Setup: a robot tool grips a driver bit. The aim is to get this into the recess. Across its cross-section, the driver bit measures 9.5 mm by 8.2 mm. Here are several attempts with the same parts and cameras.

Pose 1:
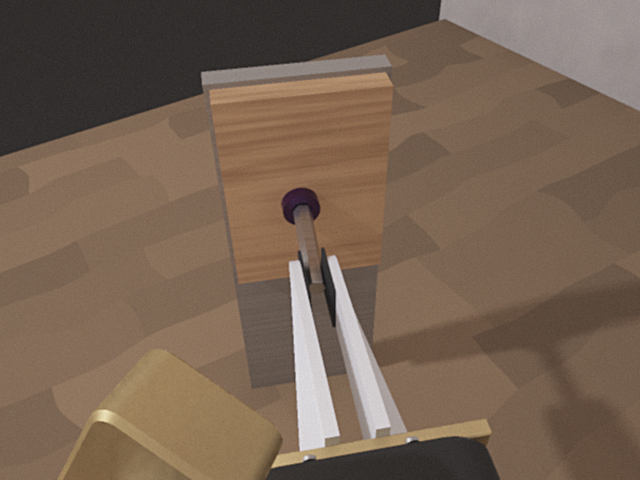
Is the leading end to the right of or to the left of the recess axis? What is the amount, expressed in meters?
0.0002 m right
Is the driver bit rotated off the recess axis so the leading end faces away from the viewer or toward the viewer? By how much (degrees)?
0°
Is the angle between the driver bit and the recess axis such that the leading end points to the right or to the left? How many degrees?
2° right
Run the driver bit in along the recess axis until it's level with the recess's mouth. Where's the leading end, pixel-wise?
(302, 210)

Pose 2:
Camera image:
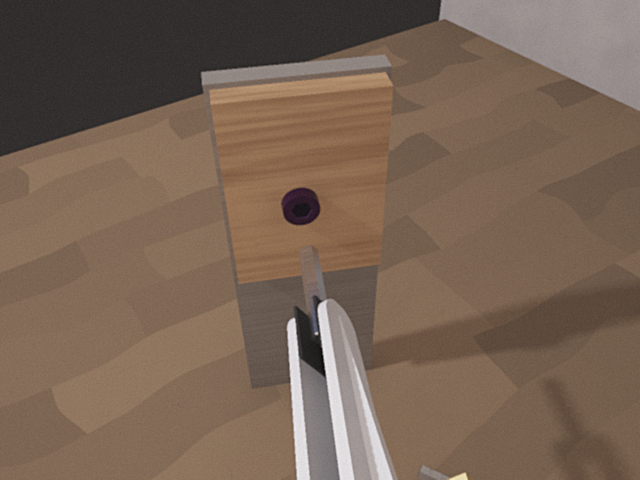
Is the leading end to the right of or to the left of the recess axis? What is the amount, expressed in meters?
0.0017 m left
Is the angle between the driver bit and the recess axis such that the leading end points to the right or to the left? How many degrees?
3° right
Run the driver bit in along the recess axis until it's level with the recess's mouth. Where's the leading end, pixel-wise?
(301, 222)

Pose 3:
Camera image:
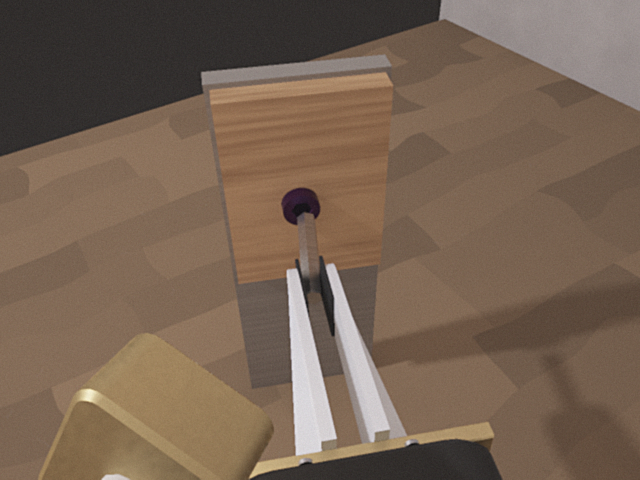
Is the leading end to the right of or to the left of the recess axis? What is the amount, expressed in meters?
0.0012 m right
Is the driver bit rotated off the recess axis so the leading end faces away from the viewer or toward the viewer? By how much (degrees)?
1° away
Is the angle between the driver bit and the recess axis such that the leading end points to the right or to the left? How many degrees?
6° right
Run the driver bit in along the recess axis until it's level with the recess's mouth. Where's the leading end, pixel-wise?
(304, 212)

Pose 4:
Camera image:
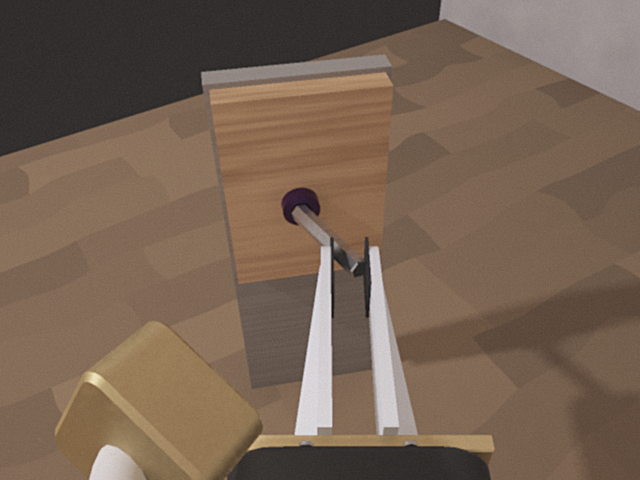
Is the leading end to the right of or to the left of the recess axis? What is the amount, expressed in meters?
0.0015 m left
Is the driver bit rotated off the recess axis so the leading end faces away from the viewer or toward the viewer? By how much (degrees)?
2° away
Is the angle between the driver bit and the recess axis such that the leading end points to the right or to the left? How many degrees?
22° left
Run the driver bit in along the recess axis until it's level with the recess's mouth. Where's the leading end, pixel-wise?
(298, 210)

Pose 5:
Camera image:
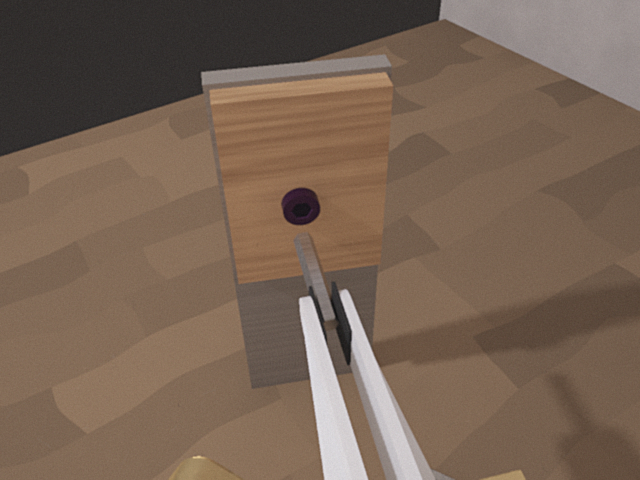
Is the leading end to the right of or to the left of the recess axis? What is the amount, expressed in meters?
0.0028 m left
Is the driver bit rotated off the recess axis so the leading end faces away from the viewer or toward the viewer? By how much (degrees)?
3° toward
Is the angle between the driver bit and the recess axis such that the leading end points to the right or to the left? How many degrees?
3° left
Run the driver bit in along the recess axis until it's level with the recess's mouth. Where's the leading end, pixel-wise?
(296, 213)
